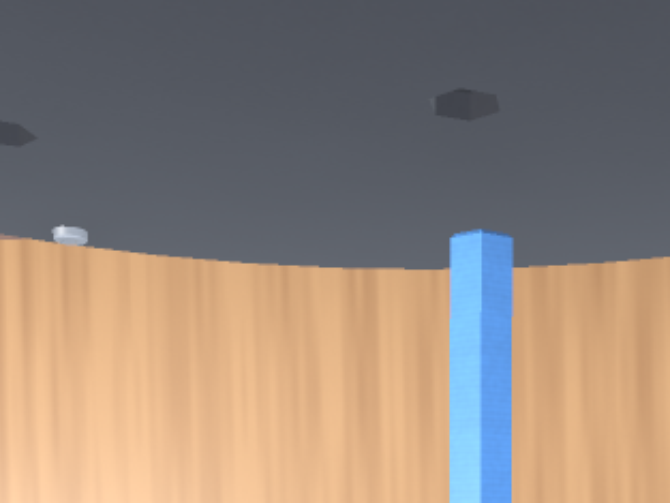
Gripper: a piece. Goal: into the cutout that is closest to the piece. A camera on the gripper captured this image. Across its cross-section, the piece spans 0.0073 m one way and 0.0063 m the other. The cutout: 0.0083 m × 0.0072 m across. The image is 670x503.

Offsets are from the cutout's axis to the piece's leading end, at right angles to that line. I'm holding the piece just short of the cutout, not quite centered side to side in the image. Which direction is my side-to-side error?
Rightward.
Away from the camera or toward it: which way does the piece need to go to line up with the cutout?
away
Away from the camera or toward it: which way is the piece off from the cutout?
toward
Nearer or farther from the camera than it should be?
nearer
